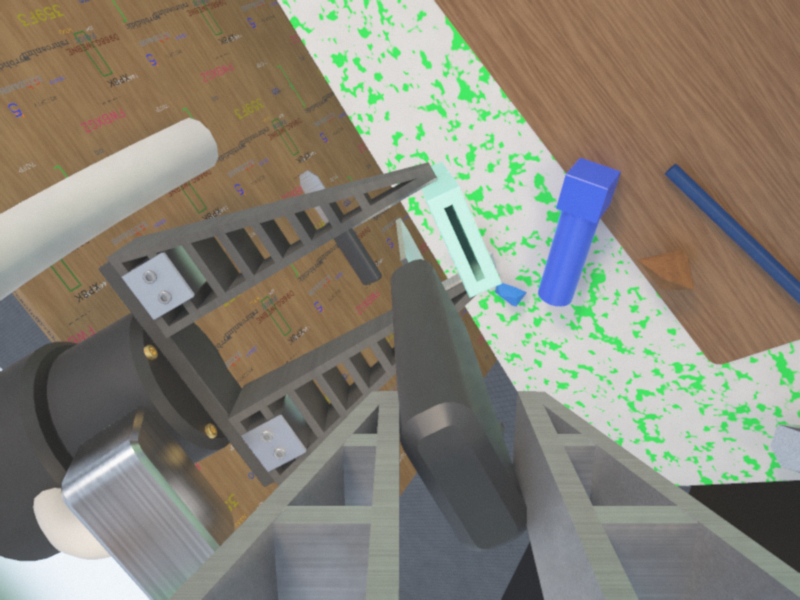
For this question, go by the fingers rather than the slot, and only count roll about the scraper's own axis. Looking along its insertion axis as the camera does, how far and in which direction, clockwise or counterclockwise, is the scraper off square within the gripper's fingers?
It's 28° counterclockwise off square in the fingers.

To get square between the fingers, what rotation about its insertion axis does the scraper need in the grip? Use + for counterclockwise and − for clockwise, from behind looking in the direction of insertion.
-28°

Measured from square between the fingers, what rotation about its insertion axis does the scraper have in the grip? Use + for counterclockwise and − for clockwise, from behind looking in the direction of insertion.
28°

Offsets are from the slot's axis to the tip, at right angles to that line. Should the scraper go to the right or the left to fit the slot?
It should go to the right.

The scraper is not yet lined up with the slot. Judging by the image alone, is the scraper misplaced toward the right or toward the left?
Toward the left

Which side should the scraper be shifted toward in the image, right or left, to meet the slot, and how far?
Right, 15.0 mm

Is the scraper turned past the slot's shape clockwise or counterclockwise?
counterclockwise

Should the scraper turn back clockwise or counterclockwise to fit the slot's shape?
clockwise

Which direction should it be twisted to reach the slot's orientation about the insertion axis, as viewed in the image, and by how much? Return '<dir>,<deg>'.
clockwise,3

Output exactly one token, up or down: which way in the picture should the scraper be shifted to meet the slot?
down

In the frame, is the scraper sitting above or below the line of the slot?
Above

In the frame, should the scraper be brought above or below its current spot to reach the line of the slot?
Below
